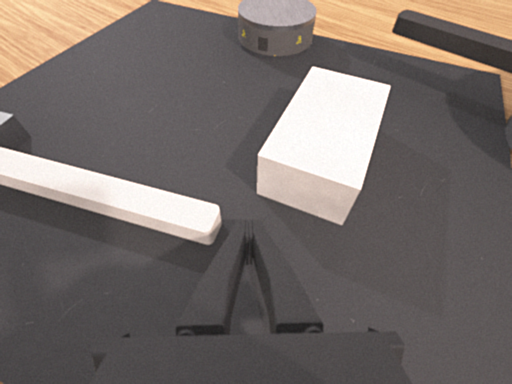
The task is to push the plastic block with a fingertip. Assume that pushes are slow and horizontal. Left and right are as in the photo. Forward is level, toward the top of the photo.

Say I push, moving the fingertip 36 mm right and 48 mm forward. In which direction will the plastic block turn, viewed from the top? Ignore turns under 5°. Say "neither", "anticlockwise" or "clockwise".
neither

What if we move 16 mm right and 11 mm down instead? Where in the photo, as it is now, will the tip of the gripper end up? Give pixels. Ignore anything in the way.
(274, 240)
